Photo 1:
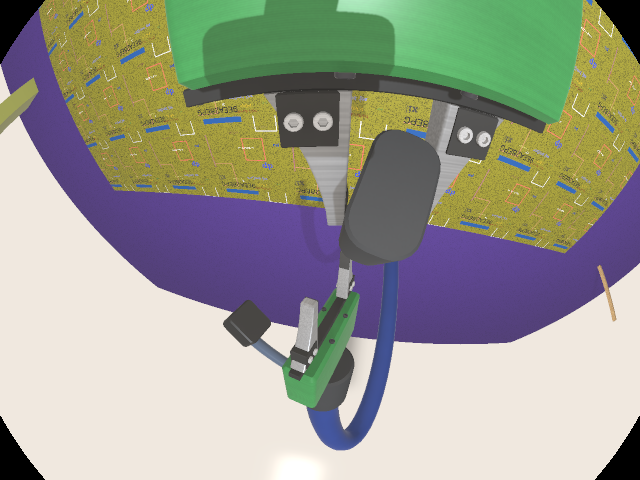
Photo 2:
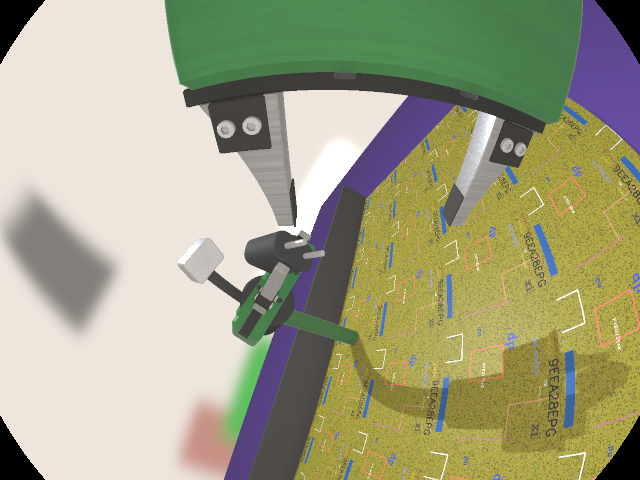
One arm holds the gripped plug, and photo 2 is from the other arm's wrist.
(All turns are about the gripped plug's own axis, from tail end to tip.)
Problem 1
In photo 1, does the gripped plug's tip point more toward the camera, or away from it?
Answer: Away

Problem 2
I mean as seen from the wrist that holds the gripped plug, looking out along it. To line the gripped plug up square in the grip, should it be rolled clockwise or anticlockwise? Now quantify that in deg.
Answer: Anticlockwise, 23.0 degrees

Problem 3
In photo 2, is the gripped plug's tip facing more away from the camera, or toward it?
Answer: Toward
